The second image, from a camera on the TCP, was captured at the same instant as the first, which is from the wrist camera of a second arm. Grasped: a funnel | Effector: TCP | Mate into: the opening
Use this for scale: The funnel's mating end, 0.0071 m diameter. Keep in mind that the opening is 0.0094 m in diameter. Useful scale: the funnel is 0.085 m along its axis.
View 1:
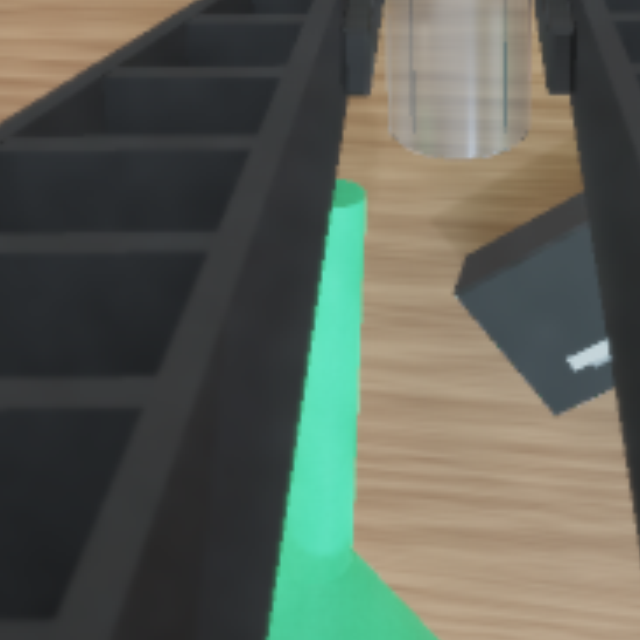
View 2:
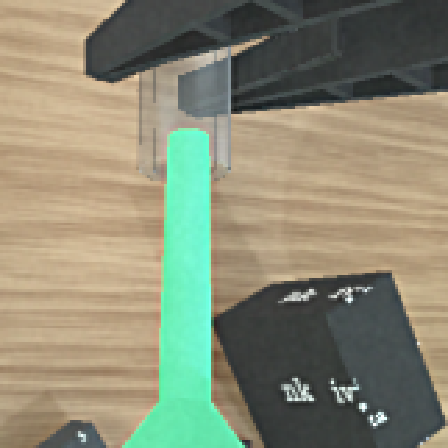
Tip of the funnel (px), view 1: [335, 192]
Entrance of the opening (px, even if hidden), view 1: [459, 127]
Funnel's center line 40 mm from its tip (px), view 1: [313, 584]
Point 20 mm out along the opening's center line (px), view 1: [459, 306]
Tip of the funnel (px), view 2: [188, 137]
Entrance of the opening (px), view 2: [184, 171]
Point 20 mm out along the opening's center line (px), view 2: [183, 300]
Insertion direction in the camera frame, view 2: [0.00, -0.99, 0.11]
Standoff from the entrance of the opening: 0.04 cm
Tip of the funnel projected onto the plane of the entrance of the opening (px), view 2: [188, 134]
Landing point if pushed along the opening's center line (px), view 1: [335, 188]

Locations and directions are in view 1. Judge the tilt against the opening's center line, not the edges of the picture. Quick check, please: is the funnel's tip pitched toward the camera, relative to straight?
No

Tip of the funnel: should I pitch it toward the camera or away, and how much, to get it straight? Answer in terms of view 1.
Toward, 3.1°

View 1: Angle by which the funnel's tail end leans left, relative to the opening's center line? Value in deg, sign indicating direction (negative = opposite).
4.2

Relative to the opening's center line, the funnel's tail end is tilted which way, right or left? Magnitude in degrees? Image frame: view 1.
Left, 4.2°

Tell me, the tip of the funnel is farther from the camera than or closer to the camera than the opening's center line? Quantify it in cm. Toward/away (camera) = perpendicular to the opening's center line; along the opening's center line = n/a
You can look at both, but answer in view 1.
Closer, 1.13 cm

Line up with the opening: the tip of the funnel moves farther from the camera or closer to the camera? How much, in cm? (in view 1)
Farther, 1.13 cm
